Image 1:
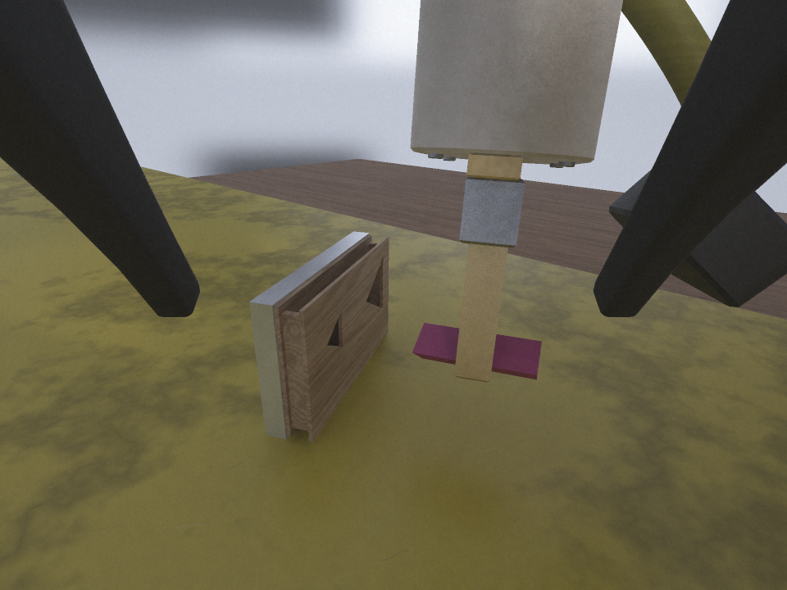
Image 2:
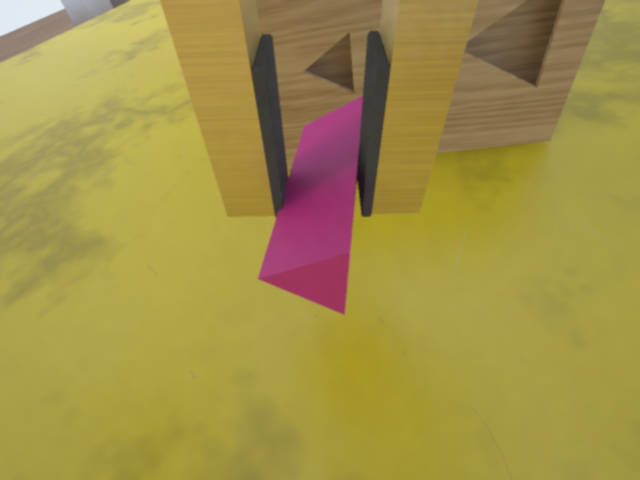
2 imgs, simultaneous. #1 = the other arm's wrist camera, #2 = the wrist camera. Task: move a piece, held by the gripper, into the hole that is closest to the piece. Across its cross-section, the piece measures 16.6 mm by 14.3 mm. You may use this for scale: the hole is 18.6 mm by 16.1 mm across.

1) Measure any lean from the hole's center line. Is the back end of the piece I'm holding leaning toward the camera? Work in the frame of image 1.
Yes.
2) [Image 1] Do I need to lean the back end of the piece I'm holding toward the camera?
No.
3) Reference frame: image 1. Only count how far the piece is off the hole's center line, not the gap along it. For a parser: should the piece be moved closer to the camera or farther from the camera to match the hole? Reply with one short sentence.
It should be moved closer to the camera.
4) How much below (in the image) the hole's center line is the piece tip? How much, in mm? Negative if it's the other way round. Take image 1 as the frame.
-1.2
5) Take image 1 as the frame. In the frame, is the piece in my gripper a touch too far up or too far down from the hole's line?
up
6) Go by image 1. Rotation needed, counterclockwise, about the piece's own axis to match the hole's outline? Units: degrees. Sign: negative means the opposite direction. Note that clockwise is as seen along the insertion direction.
8
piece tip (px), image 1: [419, 344]
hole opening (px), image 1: [337, 334]
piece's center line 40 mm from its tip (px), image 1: [515, 361]
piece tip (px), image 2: [342, 127]
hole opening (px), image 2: [335, 67]
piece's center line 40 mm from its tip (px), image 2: [322, 245]
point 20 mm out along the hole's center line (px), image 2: [334, 97]
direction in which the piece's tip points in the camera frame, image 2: [0.13, -0.74, 0.66]
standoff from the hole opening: 36.9 mm
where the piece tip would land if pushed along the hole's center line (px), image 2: [341, 65]
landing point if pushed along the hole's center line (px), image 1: [339, 331]
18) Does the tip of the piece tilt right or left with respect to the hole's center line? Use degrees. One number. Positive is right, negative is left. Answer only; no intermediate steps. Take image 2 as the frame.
5
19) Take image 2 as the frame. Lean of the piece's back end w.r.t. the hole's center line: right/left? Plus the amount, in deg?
left, 5°
